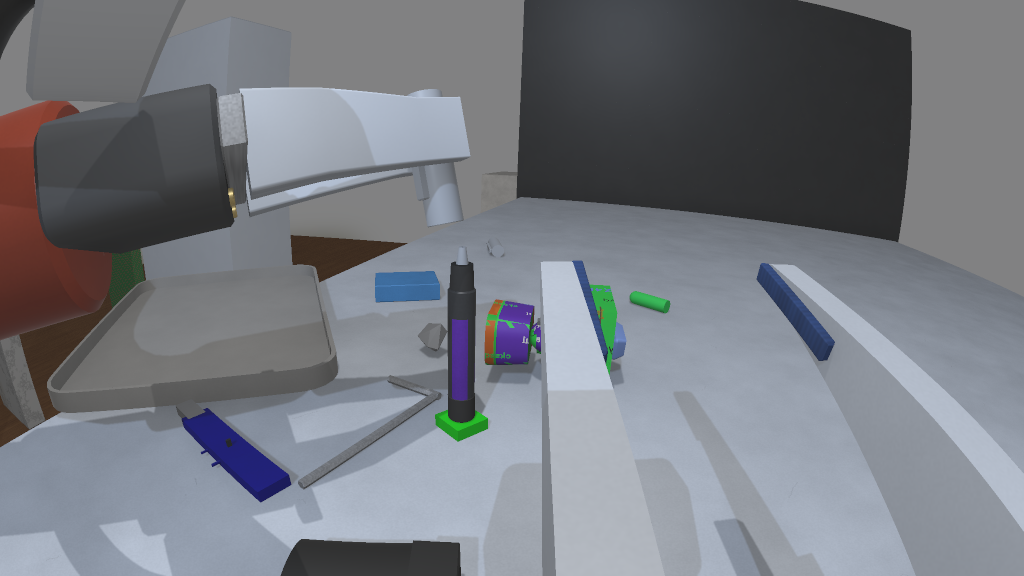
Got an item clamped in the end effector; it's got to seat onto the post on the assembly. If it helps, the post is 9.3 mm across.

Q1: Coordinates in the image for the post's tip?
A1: (462, 246)

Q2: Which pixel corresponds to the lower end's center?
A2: (445, 224)

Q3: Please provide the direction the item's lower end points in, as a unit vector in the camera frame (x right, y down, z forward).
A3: [0.17, 0.97, 0.16]

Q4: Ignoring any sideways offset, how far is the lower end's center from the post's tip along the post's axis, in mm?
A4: 9.4 mm

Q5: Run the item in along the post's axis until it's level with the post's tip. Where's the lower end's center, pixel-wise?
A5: (445, 250)

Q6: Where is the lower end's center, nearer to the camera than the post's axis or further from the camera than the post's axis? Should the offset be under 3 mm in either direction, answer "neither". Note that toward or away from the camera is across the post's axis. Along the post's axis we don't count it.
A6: Nearer

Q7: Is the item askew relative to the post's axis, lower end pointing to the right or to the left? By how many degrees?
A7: 11° right

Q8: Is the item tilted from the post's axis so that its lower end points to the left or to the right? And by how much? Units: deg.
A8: 11° right

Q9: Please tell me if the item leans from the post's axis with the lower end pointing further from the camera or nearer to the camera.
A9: Nearer

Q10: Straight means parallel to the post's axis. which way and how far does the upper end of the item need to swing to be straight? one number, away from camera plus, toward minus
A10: -9°

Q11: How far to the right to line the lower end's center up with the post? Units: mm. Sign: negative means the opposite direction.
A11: 6.1
